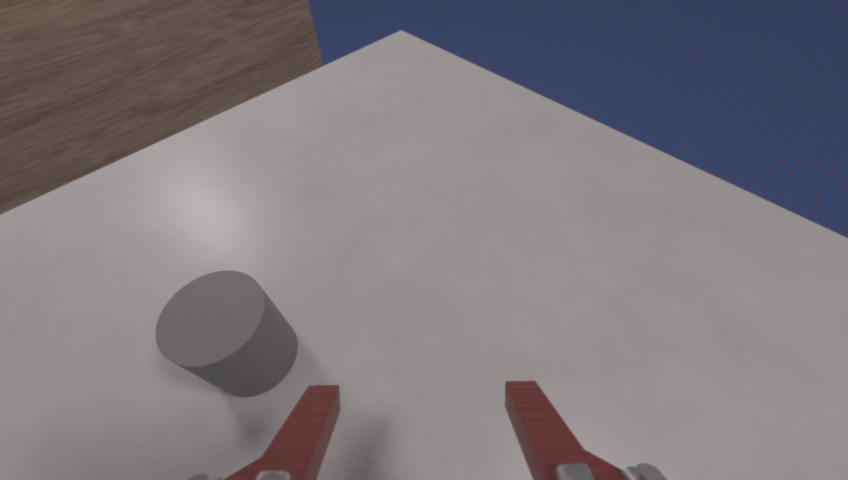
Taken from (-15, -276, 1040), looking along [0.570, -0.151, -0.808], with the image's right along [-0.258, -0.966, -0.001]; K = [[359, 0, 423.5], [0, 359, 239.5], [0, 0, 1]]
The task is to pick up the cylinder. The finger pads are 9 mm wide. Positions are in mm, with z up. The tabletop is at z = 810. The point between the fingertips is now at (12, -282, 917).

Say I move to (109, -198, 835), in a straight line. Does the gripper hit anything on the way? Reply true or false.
true

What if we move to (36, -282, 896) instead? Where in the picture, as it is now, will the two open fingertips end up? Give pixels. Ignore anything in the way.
(340, 347) and (471, 345)

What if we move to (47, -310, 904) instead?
(402, 299) and (528, 297)
